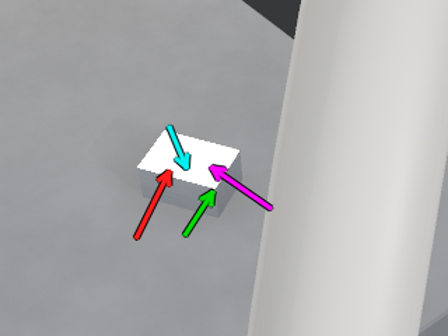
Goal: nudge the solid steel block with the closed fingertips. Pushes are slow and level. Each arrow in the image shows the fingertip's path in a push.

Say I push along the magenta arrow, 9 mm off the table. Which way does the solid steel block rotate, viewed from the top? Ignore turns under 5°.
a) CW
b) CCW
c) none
b
